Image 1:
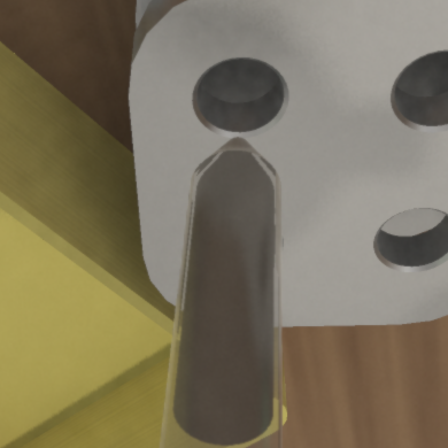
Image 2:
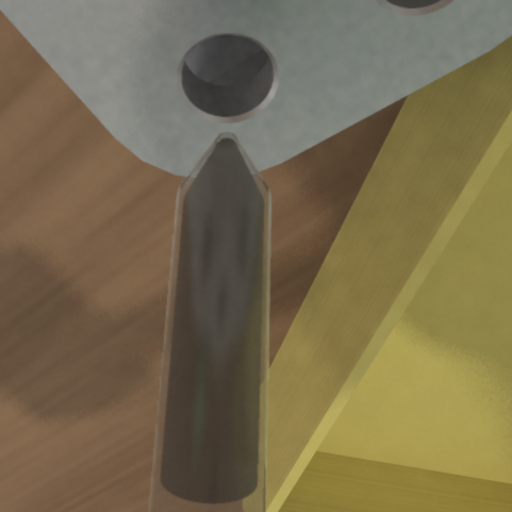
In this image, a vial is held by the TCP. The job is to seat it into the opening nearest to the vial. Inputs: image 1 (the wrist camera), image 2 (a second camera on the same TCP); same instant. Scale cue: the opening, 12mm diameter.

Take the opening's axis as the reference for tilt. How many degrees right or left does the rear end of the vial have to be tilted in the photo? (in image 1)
3° right.

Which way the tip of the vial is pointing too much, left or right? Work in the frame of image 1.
It points too much to the right.

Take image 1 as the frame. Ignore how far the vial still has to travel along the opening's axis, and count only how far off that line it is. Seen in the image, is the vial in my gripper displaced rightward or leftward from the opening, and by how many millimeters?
Leftward, 0.6 mm

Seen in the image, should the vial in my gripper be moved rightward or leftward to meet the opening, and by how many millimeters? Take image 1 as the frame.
Rightward, 0.6 mm

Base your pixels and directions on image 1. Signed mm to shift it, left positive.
-0.6 mm

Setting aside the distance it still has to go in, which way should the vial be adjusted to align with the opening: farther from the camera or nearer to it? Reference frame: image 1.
Farther

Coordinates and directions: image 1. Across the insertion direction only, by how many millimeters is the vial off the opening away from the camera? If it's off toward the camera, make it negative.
-0.7 mm

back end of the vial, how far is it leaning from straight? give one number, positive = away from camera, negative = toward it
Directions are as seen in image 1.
-6°
